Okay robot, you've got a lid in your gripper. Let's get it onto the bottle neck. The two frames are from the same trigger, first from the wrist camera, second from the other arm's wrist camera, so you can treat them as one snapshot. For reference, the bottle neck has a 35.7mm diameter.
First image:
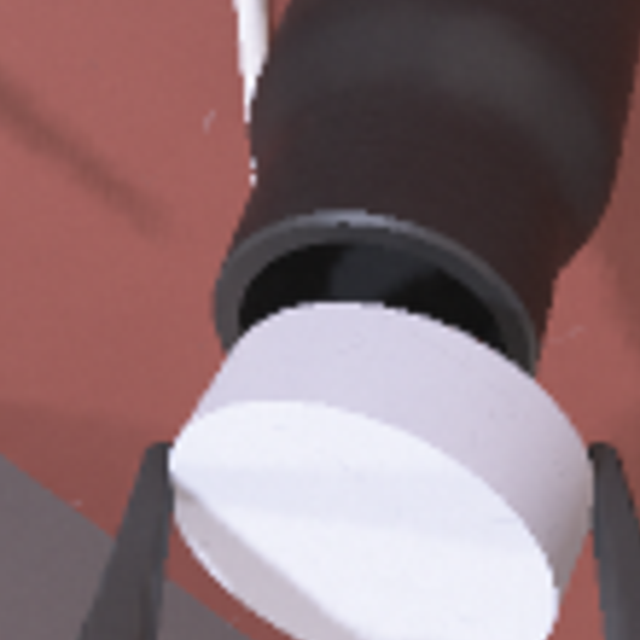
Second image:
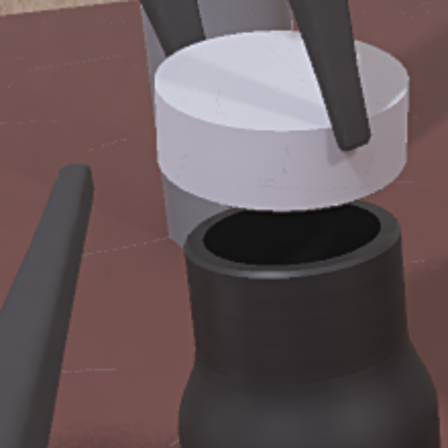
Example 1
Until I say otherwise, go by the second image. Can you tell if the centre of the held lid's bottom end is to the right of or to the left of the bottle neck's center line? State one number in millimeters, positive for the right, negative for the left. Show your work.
Leading end at (282,154), bottle neck at (292,231)
Gap along the axis ≈ 11.2 mm
Pushed straight on, it lands at (288,217)
Its miss has a component of 2.6 px to the left
Scale that way ≈ 6.05 px/mm
Offset = 2.6 / 6.05 = 0.4 mm
=> -0.4
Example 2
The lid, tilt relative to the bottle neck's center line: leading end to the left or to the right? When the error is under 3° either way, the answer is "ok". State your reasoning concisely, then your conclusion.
Leading end at (282,154)
10 mm back along its center line: (282,98)
If it were straight, that would be at (277,96)
The difference has a component of 4.8 px to the right
At about 6.15 px/mm, that's 4.8 / 6.15 = 0.8 mm
Its rear end leans asin(0.8 / 10) = 5° that way, so its leading end points to the left
=> left
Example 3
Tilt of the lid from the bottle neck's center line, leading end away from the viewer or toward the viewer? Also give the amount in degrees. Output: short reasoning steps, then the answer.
Leading end at (282,154)
10 mm back along its center line: (282,98)
If it were straight, that would be at (277,96)
The difference has a component of 2.3 px toward the viewer
At about 1.7 px/mm, that's 2.3 / 1.7 = 1.4 mm
Its rear end leans asin(1.4 / 10) = 8° that way, so its leading end points away from the viewer
=> 8° away
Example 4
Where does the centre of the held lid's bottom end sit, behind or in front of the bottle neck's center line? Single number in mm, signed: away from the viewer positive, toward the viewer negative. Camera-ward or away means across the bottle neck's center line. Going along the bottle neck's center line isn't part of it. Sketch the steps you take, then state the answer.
The second image: leading end at (282,154), bottle neck at (292,231)
The first image: leading end at (405,450), bottle neck at (371,344)
Let g be the gap along the axis, d the offset away from the second image's camera, and s the offset to the right in the second image
s ≈ -0.4 mm
In the second image it looks 12.8 mm out along the axis: 0.93 g + 0.36 d = 12.8
In the first image it looks 6.5 mm across the axis (right is positive): 0.95 d - 0.32 s = 6.5
Solving: g = 11.2 mm, d = 6.7 mm
=> +6.7
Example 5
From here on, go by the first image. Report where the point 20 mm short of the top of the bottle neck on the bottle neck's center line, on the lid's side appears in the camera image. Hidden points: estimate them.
(328,487)
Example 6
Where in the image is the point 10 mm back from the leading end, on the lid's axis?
(369,522)
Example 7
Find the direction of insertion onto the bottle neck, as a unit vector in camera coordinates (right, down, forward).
[0.21, -0.75, 0.63]
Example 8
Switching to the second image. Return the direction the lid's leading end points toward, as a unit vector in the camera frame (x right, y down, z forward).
[-0.03, 0.89, 0.45]
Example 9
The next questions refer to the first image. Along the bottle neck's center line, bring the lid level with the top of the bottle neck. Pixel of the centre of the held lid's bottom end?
(426,373)
